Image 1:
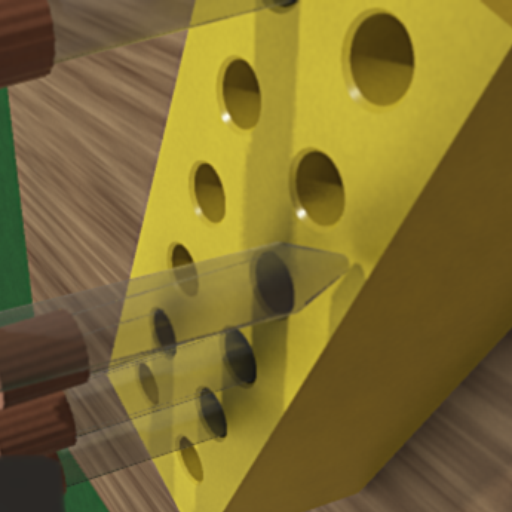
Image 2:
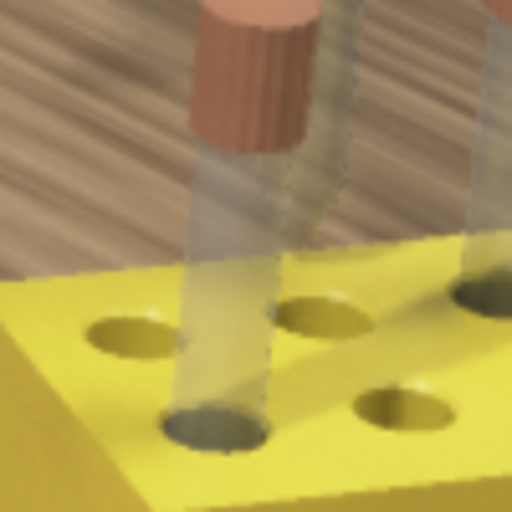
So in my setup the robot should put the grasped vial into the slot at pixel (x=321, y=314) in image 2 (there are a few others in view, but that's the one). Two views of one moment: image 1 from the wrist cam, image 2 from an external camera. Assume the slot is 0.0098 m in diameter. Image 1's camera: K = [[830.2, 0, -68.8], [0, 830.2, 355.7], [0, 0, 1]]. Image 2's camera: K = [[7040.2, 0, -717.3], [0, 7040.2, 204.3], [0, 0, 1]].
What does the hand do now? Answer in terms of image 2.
Swing the grasped vial's tail end 2.5° farther from the camera, pivoting on its tip. Shift the grasped vial 3.2 mm right and 10.1 mm closer to the camera. Then guide it straight in.
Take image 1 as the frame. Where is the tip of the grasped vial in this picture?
[343, 263]
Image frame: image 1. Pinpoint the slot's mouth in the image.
[315, 190]
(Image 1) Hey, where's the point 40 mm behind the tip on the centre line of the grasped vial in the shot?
[34, 342]
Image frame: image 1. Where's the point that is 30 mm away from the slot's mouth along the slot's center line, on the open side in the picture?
[97, 254]
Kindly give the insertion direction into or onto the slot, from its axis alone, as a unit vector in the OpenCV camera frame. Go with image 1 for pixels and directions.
[0.95, -0.29, 0.13]
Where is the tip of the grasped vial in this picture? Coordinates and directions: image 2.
[295, 245]
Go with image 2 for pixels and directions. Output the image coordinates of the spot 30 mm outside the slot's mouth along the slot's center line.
[353, 34]
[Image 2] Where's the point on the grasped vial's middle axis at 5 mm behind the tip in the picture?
[299, 201]
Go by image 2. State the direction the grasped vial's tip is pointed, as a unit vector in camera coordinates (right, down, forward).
[-0.01, 0.88, 0.48]
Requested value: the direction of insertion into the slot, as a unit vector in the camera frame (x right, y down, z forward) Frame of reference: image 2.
[-0.04, 0.90, 0.44]
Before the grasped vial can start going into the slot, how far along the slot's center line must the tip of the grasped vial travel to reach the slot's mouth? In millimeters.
2.1 mm
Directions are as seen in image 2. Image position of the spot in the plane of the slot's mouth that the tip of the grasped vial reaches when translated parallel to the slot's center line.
[293, 264]
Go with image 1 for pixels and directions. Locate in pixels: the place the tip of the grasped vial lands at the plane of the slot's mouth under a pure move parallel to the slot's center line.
[358, 258]
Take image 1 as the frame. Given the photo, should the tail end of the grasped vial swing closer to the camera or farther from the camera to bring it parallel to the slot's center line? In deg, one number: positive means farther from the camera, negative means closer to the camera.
0.9
